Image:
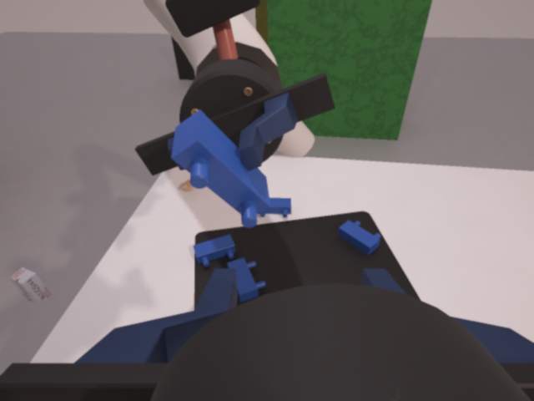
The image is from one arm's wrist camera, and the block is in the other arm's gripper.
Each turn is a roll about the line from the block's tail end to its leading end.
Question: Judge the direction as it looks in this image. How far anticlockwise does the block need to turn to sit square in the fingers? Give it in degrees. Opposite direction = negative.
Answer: -14
